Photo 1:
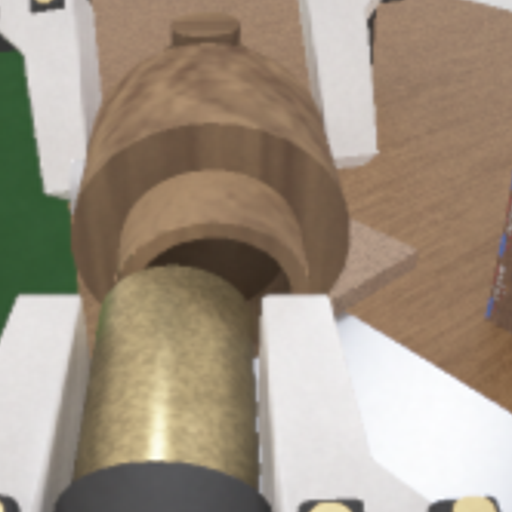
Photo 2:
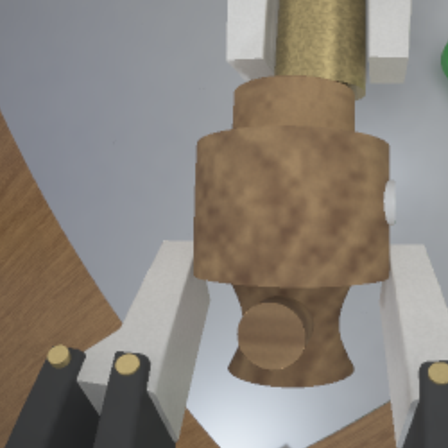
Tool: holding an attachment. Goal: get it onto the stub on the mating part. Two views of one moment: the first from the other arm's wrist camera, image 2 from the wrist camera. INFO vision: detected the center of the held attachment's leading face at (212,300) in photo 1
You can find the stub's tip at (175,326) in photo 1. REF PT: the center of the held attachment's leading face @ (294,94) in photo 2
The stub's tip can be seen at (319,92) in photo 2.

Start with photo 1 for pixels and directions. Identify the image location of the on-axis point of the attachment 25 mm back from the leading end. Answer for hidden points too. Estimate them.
(209,206)
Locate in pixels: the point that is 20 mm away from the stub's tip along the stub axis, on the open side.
(180,249)
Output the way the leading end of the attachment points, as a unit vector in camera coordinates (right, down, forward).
[0.02, 0.59, -0.81]
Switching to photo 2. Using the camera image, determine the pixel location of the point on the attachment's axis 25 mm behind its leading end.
(292,195)
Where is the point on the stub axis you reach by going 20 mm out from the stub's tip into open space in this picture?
(316,171)
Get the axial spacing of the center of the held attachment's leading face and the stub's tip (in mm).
1.5
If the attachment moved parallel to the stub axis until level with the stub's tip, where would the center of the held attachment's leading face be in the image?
(294,88)
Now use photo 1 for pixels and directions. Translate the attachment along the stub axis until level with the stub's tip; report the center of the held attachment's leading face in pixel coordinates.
(212,306)
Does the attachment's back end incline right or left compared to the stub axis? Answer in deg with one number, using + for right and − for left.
-1.4
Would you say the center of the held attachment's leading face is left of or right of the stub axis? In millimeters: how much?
5.5 mm right
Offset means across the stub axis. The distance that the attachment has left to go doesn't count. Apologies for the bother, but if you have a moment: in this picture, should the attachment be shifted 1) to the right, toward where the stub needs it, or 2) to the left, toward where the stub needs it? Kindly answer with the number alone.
2
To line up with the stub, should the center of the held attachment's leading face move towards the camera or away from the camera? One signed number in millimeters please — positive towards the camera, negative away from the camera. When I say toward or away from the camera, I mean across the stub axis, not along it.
-4.2
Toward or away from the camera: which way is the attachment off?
Toward the camera
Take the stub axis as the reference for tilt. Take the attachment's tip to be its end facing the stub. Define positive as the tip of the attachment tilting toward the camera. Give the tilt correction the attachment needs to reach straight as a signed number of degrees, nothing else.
1.6
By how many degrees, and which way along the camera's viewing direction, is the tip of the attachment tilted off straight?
1.6° away from the camera
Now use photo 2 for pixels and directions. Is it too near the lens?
Yes
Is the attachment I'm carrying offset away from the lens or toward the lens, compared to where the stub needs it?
It's offset toward the lens.
